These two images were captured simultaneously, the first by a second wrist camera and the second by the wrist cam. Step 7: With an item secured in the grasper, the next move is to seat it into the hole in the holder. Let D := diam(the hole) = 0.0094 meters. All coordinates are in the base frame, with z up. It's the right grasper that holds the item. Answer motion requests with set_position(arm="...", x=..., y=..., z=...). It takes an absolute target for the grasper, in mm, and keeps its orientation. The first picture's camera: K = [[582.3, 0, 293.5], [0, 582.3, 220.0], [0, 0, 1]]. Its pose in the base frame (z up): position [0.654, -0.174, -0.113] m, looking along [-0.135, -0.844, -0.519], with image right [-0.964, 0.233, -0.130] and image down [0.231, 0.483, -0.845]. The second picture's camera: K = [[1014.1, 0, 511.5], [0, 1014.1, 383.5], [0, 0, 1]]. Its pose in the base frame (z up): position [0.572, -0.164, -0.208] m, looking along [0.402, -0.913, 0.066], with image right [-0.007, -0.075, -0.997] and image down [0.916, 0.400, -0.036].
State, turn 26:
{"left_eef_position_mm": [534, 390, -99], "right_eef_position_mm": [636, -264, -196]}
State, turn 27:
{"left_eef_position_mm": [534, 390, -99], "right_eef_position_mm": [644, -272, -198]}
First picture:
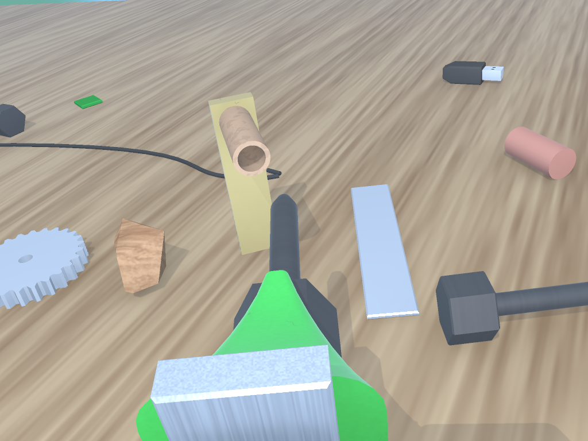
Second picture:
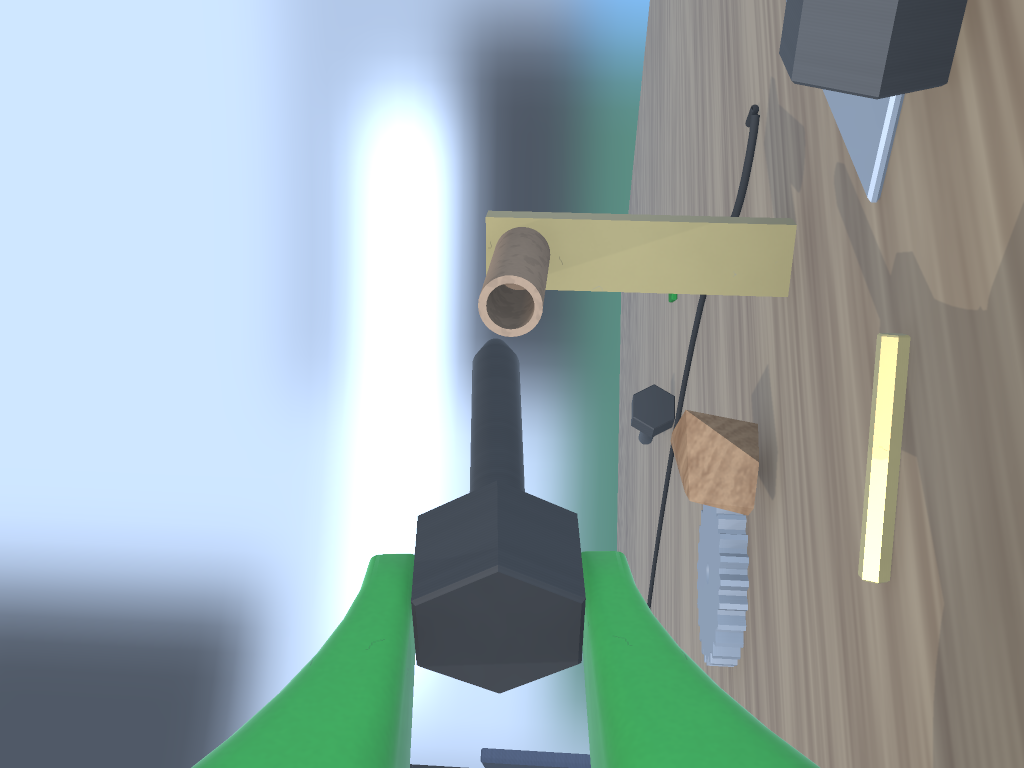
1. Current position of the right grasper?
[644, -272, -198]
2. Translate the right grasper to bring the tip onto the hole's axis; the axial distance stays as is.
set_position(arm="right", x=648, y=-272, z=-198)
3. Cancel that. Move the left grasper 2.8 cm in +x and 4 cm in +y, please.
set_position(arm="left", x=562, y=430, z=-99)
